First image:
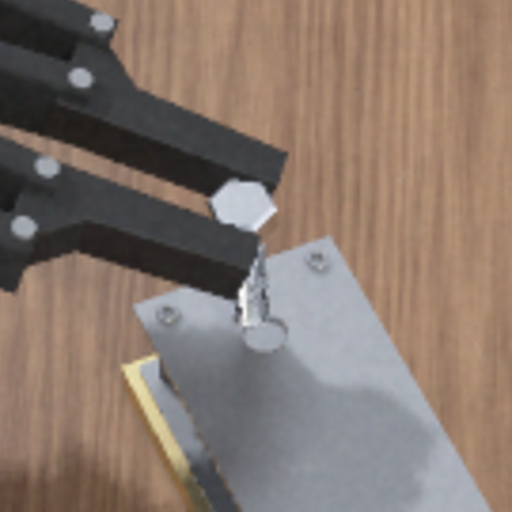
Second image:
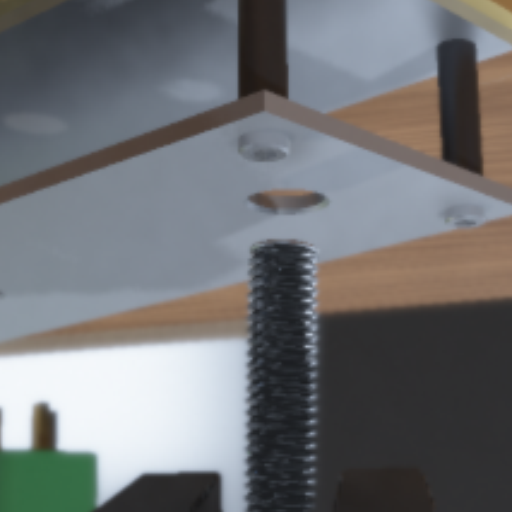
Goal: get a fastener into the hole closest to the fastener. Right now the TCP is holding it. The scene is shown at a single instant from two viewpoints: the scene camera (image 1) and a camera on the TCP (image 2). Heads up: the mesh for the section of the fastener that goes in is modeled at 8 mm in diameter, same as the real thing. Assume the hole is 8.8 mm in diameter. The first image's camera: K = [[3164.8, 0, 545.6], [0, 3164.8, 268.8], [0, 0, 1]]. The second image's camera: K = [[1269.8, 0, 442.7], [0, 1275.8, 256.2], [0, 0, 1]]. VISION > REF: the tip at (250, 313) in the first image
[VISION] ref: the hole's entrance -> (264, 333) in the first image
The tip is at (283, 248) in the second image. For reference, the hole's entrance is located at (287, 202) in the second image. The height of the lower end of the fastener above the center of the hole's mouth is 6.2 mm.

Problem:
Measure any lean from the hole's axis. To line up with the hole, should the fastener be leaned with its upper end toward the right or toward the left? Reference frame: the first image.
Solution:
Its upper end should be leaned toward the right.

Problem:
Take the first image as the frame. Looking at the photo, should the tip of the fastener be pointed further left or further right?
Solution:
It should be pointed further left.

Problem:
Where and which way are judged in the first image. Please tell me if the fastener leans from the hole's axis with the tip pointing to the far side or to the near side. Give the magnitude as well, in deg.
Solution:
far side, 1°

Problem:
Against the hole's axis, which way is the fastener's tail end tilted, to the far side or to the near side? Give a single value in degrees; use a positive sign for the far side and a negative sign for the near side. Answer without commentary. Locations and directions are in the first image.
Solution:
-1
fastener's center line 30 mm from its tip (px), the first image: (243, 223)
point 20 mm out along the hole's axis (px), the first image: (263, 273)
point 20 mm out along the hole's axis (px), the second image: (289, 375)
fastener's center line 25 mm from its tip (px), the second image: (279, 475)
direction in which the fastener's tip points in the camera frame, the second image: [-0.02, -0.96, 0.28]
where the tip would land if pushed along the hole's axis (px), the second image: (282, 194)
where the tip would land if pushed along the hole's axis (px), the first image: (251, 331)

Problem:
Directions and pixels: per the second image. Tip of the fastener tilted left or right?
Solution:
Right

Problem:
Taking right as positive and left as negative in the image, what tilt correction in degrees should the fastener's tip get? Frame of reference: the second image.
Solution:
-2°

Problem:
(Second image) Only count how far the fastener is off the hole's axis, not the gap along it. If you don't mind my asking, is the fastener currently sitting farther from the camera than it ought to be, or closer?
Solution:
closer
